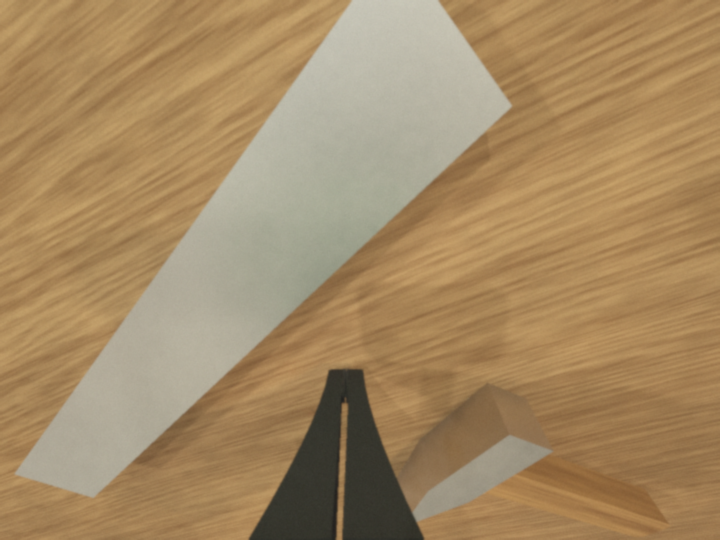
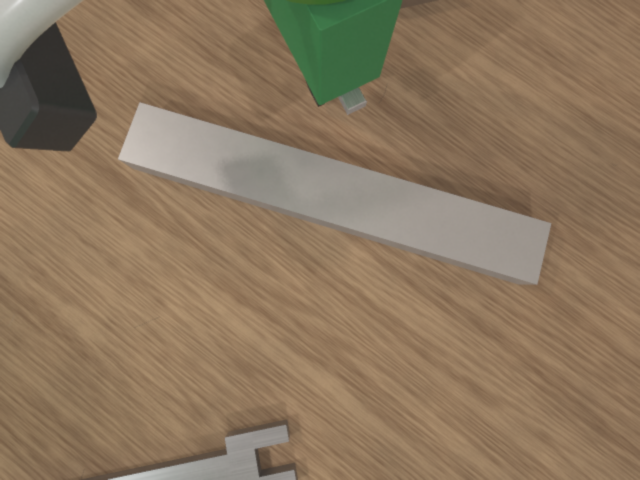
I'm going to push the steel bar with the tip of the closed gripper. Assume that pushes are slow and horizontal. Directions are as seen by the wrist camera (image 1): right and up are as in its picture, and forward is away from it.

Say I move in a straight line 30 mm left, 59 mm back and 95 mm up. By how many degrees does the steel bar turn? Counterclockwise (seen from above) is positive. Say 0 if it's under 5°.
22

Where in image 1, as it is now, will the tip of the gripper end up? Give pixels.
(222, 87)

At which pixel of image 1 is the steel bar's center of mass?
(180, 341)

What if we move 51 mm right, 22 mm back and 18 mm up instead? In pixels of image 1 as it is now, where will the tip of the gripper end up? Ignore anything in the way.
(475, 344)

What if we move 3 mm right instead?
(353, 372)
